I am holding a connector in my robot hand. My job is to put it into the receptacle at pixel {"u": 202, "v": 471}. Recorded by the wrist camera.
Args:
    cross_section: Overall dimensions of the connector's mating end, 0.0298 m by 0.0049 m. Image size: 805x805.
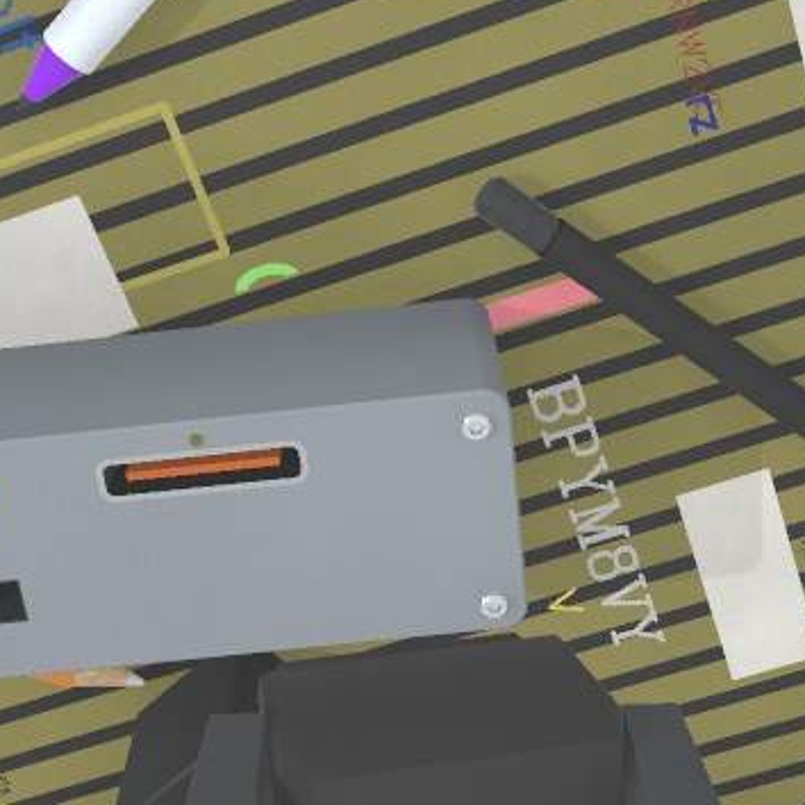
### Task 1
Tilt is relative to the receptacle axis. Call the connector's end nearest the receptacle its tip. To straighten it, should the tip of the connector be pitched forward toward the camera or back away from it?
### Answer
The tip should be pitched forward toward the camera.
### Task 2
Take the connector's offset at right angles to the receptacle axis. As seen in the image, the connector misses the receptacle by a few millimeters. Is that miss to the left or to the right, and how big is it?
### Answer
To the right, 29.1 mm
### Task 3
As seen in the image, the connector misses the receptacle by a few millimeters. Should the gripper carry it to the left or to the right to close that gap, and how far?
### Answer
To the left, 29.1 mm
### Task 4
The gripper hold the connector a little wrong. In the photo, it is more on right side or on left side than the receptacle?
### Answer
Right side
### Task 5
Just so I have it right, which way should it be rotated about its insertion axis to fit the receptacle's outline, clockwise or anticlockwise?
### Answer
Anticlockwise
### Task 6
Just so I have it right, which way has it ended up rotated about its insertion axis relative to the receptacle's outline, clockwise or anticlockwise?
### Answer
Clockwise
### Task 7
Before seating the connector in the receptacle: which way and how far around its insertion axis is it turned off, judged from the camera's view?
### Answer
clockwise 5°
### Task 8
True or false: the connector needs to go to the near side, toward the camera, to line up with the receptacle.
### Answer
False
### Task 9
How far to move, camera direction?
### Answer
4.0 mm away from the camera.
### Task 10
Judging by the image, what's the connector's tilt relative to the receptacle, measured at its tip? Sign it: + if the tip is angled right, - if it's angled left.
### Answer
-9°
